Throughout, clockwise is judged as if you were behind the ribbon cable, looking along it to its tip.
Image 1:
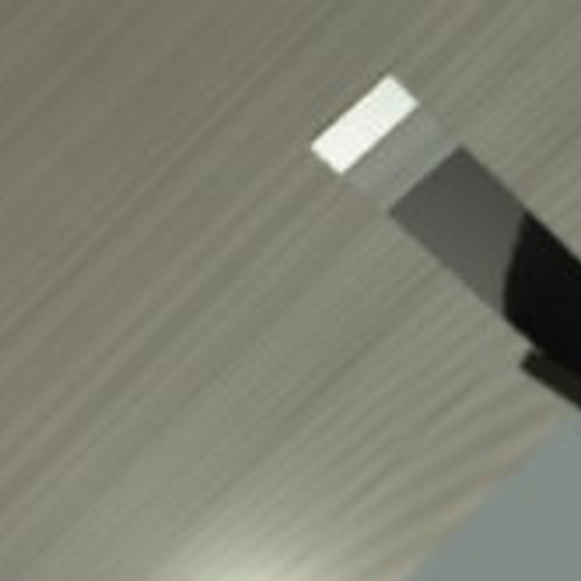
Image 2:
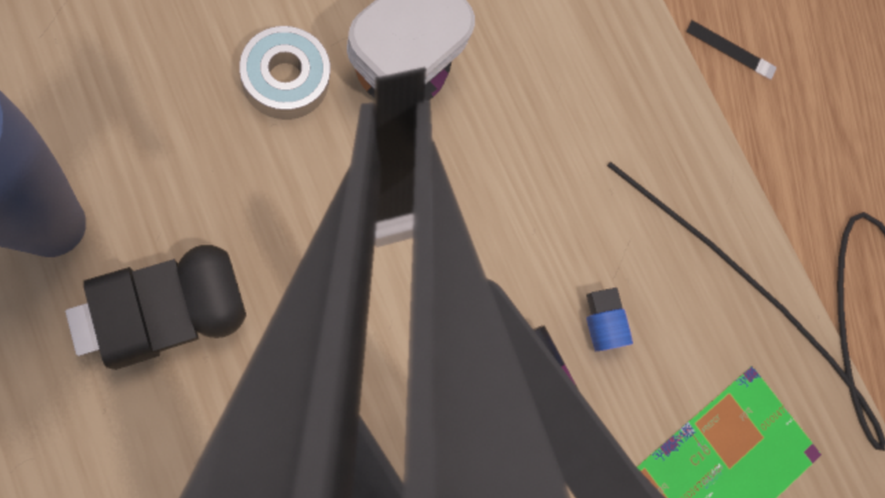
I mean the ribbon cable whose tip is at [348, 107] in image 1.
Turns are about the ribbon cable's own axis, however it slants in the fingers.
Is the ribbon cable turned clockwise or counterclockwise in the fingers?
counterclockwise

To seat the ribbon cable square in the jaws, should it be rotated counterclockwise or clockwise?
clockwise

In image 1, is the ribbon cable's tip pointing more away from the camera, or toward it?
toward
